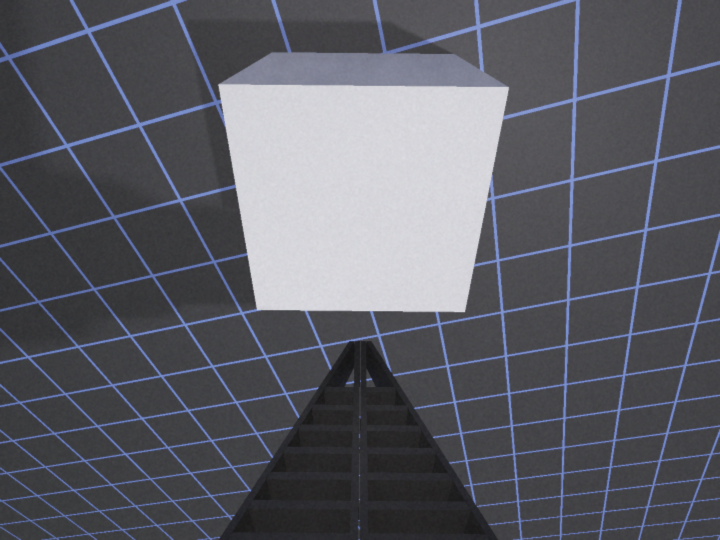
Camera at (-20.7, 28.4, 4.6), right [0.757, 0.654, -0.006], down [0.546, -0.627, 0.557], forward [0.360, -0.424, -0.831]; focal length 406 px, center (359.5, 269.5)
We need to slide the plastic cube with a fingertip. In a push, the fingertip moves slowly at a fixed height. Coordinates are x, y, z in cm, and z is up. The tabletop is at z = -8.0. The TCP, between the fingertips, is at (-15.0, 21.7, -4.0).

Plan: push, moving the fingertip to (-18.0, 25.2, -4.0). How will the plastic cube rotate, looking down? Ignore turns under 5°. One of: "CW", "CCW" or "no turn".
no turn

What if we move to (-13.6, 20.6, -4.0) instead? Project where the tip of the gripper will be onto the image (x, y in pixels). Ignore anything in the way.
(370, 393)

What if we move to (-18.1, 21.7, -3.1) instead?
(266, 322)
